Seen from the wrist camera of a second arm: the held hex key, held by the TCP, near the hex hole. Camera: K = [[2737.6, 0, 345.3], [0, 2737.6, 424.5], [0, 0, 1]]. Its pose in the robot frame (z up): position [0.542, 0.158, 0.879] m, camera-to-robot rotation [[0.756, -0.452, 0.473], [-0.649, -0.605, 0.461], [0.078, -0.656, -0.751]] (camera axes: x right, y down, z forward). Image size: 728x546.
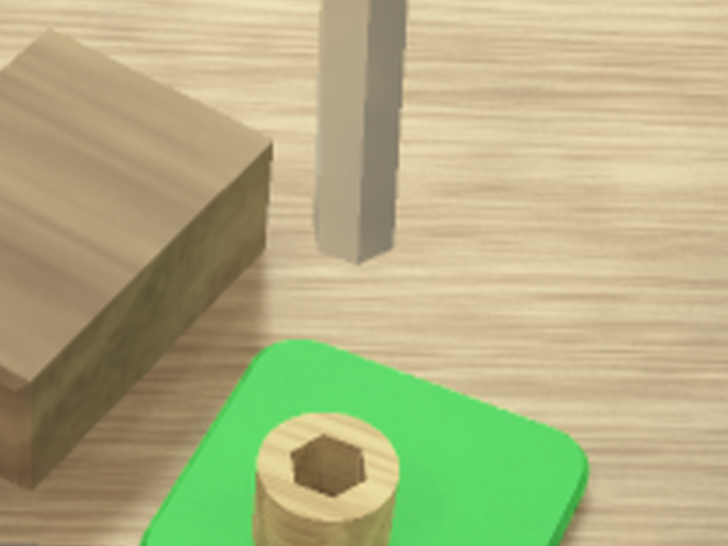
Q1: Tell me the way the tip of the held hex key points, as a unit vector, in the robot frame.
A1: [0.02, -0.05, -1.00]
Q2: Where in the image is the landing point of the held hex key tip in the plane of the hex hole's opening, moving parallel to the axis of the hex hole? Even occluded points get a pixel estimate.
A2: (327, 465)
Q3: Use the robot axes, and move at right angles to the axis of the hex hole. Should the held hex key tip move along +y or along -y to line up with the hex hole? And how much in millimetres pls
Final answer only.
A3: -y, 0.1 mm
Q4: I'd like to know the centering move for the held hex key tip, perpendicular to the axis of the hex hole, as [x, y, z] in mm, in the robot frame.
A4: [0.1, -0.1, 0.0]
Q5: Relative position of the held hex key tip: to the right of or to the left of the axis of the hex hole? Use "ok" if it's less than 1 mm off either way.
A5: ok
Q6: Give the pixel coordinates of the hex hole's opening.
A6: (328, 465)
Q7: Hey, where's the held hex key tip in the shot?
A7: (353, 238)
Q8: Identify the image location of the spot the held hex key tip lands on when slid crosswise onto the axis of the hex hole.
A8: (354, 239)
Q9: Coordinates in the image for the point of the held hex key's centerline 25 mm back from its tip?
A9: (361, 36)
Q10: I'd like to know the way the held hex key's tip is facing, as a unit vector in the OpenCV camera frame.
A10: [-0.03, 0.67, 0.74]
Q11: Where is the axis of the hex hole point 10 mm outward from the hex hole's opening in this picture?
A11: (335, 403)
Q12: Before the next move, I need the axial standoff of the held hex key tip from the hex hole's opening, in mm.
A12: 33.9 mm
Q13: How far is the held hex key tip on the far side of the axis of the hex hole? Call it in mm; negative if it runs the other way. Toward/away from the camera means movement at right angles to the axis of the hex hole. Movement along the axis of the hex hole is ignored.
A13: 0.0
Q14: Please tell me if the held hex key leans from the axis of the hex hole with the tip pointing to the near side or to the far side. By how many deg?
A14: Near side, 1°
